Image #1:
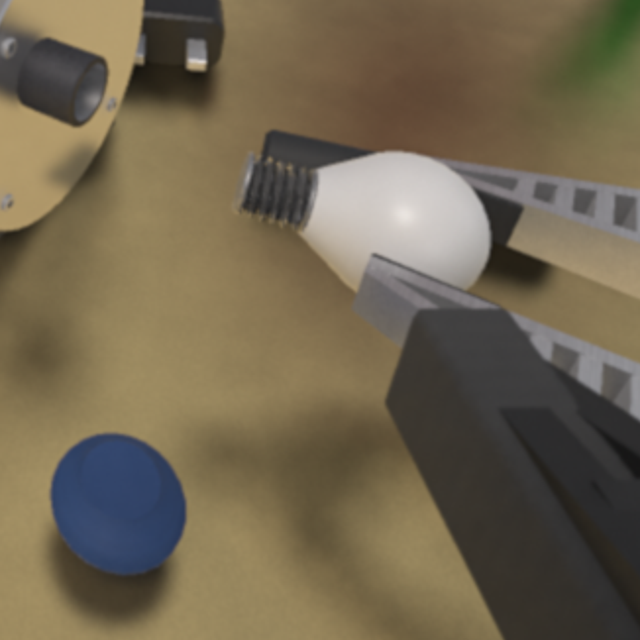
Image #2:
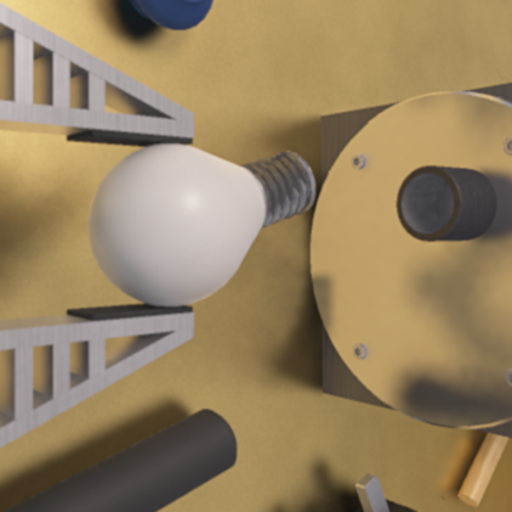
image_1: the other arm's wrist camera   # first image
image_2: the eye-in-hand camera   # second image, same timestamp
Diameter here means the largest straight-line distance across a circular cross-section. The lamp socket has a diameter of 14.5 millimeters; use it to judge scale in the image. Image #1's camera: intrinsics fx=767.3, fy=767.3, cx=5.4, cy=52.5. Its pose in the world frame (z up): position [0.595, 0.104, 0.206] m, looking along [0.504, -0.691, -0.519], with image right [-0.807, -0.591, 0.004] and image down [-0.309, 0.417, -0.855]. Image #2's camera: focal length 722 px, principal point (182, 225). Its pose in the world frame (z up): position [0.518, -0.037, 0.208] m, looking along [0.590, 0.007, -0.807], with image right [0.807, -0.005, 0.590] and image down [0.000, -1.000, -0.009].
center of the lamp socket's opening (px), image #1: (90, 92)
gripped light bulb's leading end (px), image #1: (240, 181)
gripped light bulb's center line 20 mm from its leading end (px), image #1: (338, 210)
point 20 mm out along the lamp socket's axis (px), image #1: (166, 122)
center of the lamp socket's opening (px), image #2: (426, 203)
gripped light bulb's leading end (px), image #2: (294, 181)
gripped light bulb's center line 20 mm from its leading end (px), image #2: (219, 207)
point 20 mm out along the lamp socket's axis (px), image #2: (372, 201)
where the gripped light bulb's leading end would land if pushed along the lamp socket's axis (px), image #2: (410, 187)
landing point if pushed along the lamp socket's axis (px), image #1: (80, 115)
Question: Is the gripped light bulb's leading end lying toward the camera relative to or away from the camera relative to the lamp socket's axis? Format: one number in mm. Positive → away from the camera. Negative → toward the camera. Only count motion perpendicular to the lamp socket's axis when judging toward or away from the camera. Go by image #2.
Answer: +4.8
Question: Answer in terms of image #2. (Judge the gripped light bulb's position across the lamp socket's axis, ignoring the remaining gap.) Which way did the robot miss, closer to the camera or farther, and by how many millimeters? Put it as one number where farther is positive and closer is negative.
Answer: +4.8 mm
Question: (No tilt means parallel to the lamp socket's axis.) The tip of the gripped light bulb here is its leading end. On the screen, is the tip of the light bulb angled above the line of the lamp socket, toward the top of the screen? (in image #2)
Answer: Yes
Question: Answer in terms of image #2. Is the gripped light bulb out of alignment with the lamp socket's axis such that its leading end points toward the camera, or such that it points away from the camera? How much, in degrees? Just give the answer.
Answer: toward, 5°
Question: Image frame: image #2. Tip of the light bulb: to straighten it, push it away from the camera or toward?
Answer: Away
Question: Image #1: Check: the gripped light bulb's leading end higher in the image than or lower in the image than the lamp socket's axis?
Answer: lower
